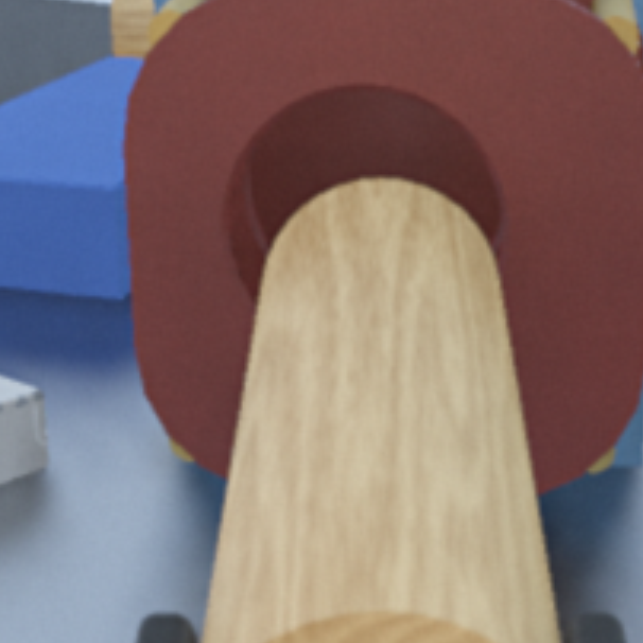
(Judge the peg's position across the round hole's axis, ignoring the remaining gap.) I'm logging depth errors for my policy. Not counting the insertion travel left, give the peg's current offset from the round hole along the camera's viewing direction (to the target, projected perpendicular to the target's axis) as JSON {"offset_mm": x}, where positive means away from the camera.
{"offset_mm": 3.0}
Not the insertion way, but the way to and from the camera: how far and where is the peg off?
3.0 mm too far from the camera
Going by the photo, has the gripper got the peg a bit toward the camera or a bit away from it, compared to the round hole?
A bit away from the camera, 3.0 mm.
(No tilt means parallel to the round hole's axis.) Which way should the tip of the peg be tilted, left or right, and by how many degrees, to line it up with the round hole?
Right, 4 degrees
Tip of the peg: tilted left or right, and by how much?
Left by 4°
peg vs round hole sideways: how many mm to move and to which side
3.6 mm, left
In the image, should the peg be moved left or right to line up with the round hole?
Left
